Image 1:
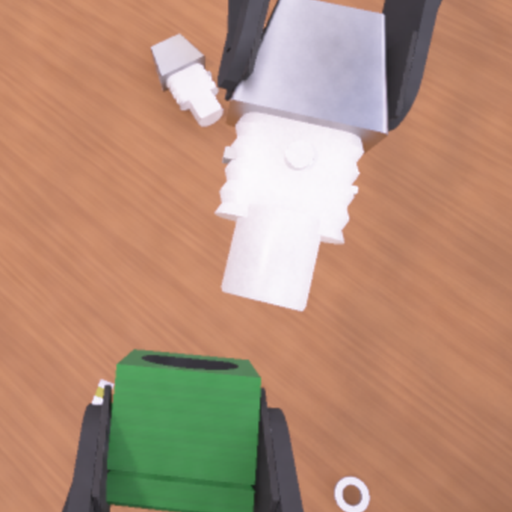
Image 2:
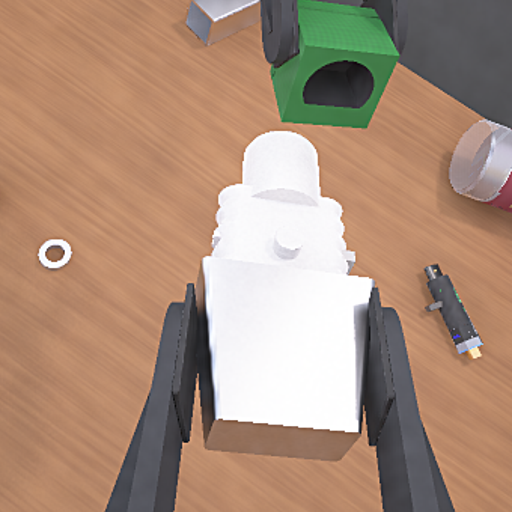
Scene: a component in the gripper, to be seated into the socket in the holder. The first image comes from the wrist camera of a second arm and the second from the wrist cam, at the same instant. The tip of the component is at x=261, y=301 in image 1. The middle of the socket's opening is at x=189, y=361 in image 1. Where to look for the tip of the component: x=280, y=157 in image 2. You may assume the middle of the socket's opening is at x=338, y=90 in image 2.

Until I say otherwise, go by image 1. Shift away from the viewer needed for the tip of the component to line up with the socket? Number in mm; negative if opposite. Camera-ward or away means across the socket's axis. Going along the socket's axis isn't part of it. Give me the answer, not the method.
-14.2
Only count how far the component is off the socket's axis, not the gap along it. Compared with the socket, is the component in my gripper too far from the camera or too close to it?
It's too far from the camera.
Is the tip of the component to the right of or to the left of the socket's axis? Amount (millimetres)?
Right, 14.1 mm
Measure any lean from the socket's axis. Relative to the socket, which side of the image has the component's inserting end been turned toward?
Left
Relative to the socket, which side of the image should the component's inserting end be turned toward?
Right
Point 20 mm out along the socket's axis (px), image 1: x=197, y=261
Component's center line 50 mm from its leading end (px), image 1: x=309, y=90
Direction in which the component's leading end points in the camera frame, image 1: [-0.24, 0.97, -0.10]
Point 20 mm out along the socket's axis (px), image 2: x=357, y=142
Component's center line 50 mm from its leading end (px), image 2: x=280, y=339
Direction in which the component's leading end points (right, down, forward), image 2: [0.01, -0.66, 0.75]
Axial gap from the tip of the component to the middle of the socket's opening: 13.0 mm
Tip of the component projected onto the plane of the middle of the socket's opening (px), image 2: x=273, y=123
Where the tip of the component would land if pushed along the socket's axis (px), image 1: x=257, y=360
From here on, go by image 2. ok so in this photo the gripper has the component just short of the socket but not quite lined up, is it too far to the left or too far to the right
too far to the left
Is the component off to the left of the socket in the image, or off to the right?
It's off to the left.
